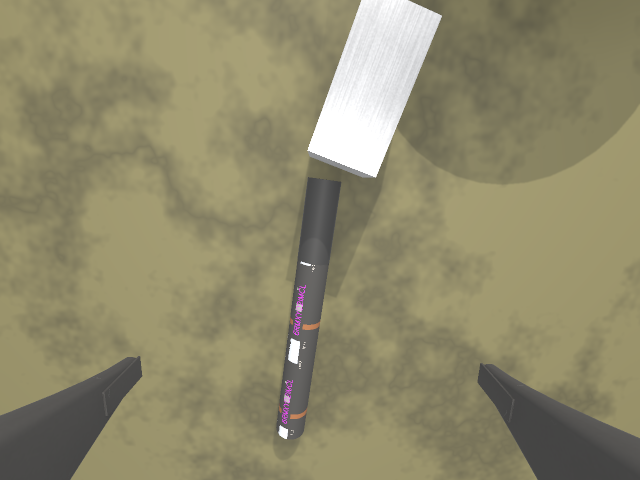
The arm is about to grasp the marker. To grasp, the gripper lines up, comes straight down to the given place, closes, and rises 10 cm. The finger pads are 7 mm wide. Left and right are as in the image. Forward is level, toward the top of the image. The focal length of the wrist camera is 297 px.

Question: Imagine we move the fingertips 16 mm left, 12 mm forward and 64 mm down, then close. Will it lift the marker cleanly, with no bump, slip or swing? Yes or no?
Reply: Yes

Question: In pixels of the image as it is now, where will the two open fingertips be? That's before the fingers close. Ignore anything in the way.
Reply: [179, 266] and [383, 271]

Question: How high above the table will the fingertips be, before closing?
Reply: 8 mm

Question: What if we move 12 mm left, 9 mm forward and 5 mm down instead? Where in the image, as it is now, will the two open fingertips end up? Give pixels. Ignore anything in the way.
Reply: [107, 330] and [435, 336]

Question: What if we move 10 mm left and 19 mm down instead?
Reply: [144, 334] and [426, 340]

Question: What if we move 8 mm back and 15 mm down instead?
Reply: [169, 360] and [455, 365]

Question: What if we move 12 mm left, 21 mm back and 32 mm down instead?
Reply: [162, 362] and [404, 367]

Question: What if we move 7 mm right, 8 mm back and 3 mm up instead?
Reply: [162, 396] and [502, 402]
